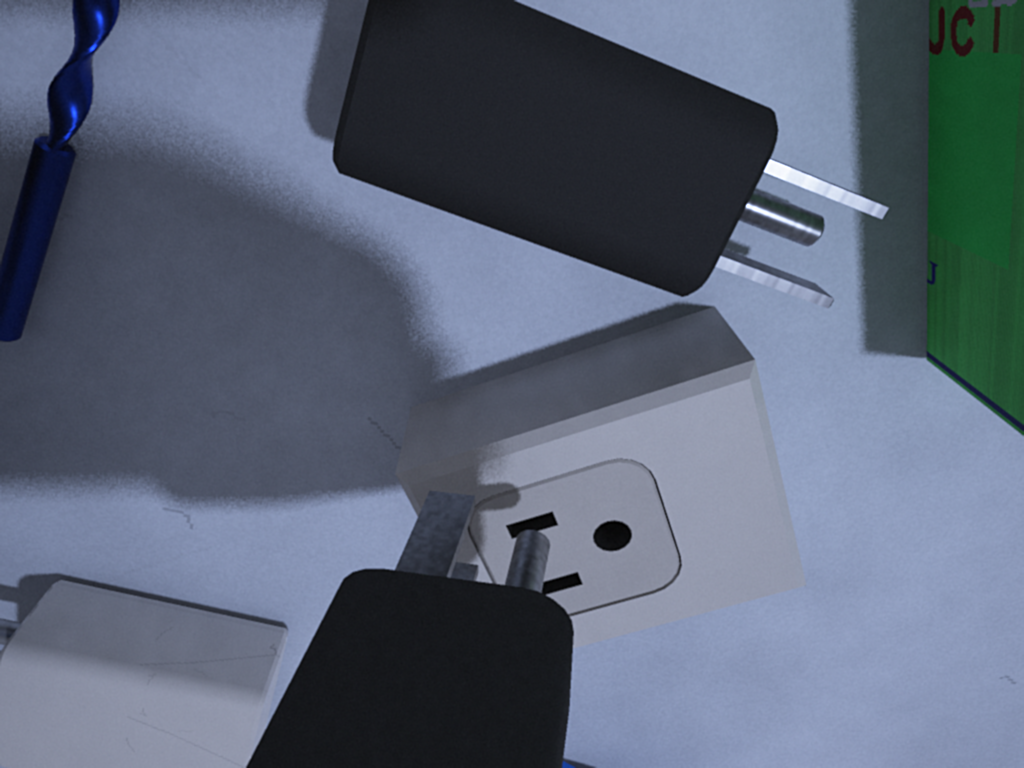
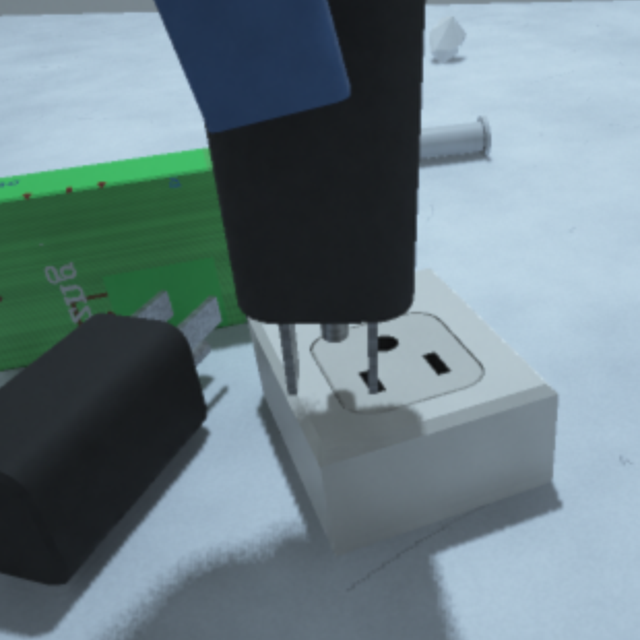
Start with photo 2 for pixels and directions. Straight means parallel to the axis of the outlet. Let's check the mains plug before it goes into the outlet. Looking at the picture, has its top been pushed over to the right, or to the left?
Right
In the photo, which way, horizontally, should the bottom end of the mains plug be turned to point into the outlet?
Right
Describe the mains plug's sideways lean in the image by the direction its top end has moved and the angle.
Right, 4°
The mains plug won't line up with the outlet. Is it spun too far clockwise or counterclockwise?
It's spun 20° too far clockwise.
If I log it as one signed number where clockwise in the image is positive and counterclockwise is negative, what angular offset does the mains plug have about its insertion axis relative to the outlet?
20°
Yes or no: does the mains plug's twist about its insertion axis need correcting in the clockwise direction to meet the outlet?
No
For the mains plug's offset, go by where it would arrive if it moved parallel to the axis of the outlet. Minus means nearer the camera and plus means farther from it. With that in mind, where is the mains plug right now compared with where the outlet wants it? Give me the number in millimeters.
-12 mm
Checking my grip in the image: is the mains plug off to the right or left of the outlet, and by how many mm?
Left, 11 mm
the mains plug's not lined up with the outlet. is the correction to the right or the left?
to the right
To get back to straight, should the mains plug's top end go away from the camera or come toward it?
Away
